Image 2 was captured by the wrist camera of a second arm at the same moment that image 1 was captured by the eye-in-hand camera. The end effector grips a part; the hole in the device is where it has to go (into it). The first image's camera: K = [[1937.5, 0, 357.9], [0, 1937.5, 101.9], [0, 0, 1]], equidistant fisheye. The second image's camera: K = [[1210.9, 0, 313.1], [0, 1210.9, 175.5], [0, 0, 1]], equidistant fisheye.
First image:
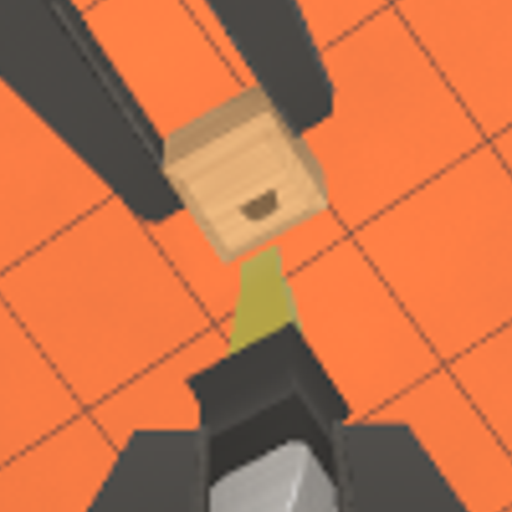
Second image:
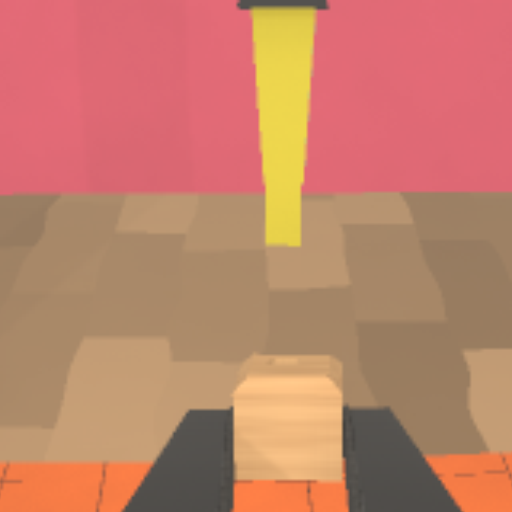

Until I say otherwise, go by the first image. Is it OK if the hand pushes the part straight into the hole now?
Yes. It's lined up and straight, so push it straight in.
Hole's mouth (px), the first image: [261, 207]
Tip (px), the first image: [264, 261]
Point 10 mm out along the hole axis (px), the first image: [262, 235]
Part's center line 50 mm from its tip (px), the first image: [271, 460]
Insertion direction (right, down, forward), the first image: [-0.06, -0.31, 0.95]
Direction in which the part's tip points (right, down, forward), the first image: [-0.06, -0.32, 0.95]
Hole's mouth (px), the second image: [285, 360]
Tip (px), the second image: [283, 244]
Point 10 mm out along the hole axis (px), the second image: [285, 298]
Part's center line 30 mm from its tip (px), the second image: [283, 47]
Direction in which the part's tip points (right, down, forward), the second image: [0.00, 0.99, 0.13]
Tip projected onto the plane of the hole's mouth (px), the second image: [284, 360]
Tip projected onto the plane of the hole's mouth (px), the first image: [262, 207]
